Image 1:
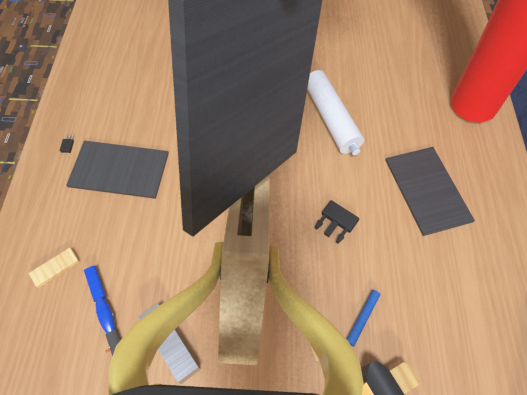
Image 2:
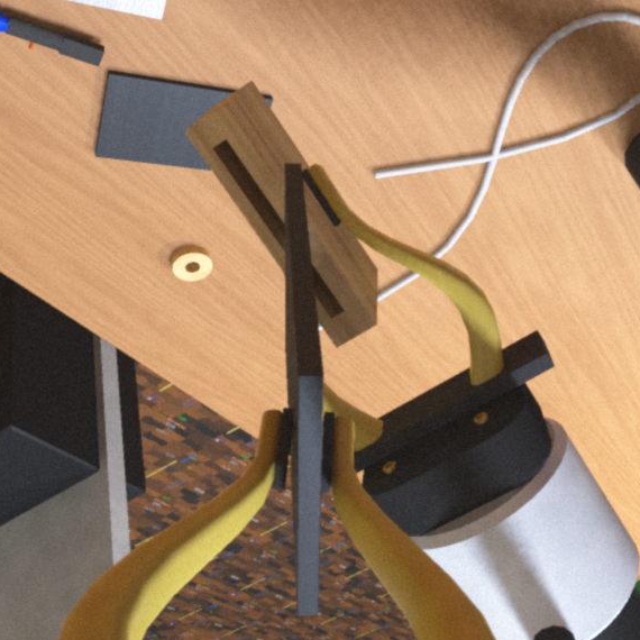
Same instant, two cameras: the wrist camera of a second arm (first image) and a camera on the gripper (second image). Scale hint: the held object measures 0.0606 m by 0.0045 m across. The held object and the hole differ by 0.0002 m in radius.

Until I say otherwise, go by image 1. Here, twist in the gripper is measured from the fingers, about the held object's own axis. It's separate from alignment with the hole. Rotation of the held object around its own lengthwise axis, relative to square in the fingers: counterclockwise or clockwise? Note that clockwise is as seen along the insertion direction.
counterclockwise
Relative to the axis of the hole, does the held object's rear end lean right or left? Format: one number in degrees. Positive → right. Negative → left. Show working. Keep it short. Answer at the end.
Tip at (246,187)
50 mm back along its center line: (256,55)
If it were straight, that would be at (255,44)
The difference has a component of 1.5 px right
At about 3.41 px/mm, that's 1.5 / 3.41 = 0.4 mm
Its rear end leans asin(0.4 / 50) = 0° that way
=> 0
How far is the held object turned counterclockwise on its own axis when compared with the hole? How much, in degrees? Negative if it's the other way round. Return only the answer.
-34
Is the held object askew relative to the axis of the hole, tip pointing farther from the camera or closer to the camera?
farther
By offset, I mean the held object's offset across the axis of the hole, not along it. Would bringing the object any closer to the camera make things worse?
Yes
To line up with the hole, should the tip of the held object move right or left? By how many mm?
right, 0.9 mm
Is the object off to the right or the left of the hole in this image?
The left
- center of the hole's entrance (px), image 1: (248,189)
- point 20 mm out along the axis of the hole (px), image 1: (251,141)
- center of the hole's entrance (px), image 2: (280,232)
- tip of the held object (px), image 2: (292,262)
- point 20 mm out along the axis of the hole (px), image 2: (272,253)
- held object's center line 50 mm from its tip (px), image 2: (299,359)
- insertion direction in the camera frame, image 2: [0.04, -0.37, 0.93]
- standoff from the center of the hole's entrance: 5.6 mm
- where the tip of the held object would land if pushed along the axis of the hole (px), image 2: (294,256)
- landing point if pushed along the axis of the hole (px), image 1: (245,200)
